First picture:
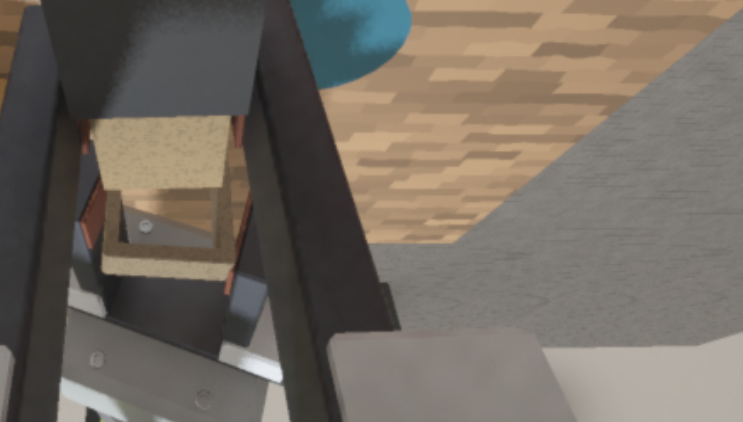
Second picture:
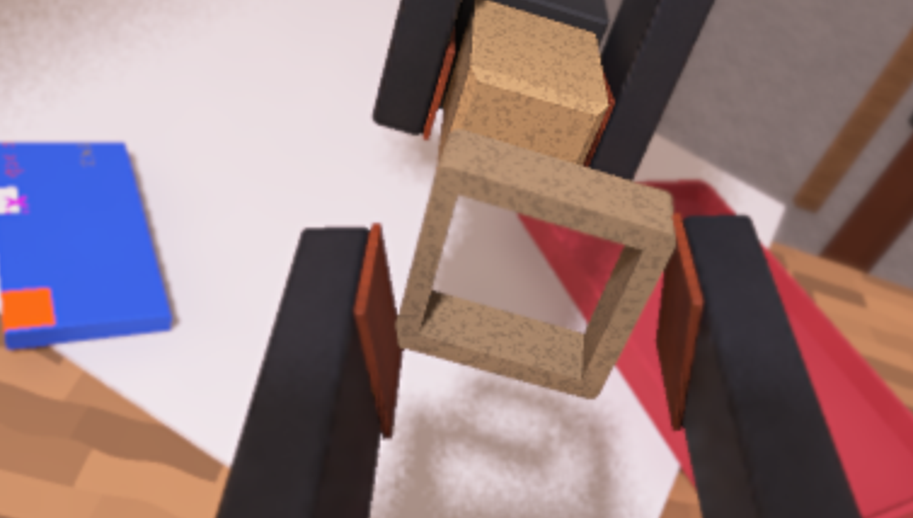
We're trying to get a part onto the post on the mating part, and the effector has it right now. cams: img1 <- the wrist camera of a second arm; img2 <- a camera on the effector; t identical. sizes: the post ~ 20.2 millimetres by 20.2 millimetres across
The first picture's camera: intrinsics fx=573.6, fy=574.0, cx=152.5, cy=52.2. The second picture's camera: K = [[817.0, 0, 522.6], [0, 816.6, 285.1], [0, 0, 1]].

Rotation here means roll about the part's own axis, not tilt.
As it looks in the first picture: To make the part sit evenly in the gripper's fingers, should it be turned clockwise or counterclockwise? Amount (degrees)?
clockwise, 17.9°
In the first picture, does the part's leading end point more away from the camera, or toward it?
toward
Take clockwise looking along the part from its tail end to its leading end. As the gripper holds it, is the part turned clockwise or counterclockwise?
clockwise
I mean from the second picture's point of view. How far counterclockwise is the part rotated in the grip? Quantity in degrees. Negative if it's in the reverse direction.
-17.9
